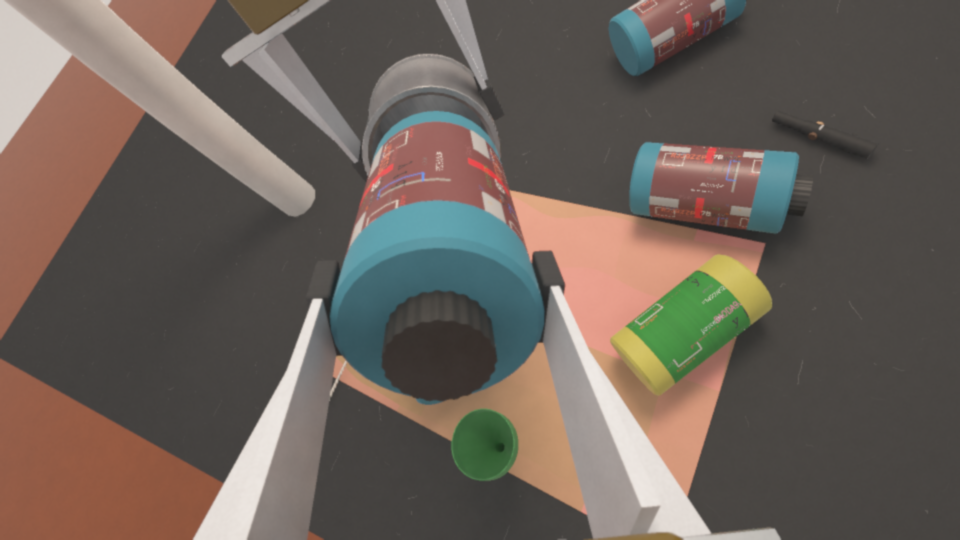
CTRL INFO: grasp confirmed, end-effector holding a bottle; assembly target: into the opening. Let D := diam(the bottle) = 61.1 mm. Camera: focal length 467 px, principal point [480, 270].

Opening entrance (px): [432, 157]
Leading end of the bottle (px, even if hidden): [437, 174]
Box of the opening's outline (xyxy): [371, 96, 491, 209]
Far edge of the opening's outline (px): [436, 209]
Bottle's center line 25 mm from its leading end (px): [438, 197]
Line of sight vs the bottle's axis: 23.4°
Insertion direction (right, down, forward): [-0.10, -0.60, 0.79]
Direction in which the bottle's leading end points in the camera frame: [-0.08, -0.57, 0.82]
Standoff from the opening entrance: 26 mm
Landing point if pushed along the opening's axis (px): [436, 152]

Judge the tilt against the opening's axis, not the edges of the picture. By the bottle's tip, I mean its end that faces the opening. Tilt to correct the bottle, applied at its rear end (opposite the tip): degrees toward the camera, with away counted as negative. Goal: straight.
-2.0°

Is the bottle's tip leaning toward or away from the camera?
It's leaning away from the camera.

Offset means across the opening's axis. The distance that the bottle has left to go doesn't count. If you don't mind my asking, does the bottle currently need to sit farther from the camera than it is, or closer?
farther

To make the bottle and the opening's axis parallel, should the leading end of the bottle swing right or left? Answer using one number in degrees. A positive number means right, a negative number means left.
-1.3
